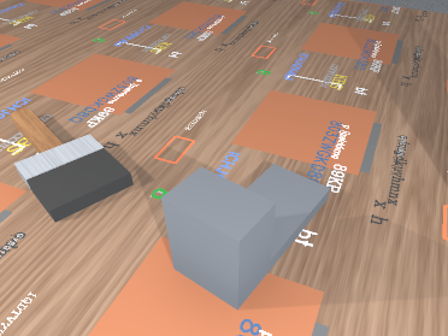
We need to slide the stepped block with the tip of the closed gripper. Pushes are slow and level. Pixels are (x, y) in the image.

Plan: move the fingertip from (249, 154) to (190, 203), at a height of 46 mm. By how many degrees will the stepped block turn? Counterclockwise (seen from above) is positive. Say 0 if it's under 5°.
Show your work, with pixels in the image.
In the image, it goes mostly left.
The center of mass is at (239, 229). Projected to the push's height, it's at (239, 203).
The push's line passes above the center of mass.
Pushing left, above the center of mass, turns it counterclockwise.
Answer: 23
